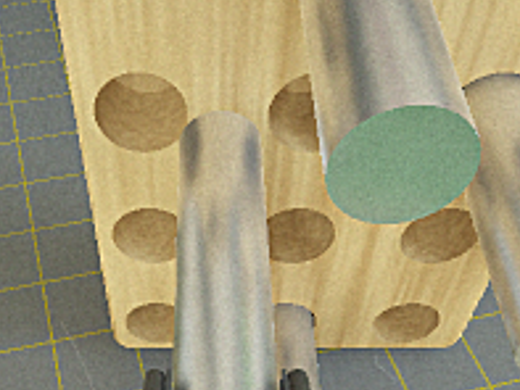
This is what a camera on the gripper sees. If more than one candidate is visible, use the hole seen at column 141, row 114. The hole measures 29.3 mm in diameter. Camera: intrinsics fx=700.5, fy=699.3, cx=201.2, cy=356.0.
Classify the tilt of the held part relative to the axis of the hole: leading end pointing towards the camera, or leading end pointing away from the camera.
towards

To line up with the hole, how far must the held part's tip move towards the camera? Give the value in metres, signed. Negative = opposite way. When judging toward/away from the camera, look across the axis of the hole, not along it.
0.009

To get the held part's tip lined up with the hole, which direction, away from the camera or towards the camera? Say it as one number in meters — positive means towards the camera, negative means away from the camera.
0.009

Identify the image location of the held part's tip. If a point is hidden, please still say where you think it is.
[220, 145]

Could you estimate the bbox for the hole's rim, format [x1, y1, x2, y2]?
[93, 72, 187, 152]

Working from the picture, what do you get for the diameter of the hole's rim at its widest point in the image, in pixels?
95 px

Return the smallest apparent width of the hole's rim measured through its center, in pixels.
79 px

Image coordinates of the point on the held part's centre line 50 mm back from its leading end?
[222, 266]

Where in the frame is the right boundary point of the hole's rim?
[188, 116]

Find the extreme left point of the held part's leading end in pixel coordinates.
[178, 143]

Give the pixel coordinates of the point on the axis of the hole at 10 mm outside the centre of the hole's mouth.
[139, 135]

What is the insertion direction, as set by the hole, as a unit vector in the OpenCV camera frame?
[0.00, -0.82, 0.57]

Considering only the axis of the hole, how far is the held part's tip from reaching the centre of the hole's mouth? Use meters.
0.002 m

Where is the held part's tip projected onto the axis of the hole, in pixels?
[140, 118]

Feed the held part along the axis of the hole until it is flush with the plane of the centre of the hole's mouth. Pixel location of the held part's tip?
[219, 140]

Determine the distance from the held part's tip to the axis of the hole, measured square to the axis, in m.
0.027 m
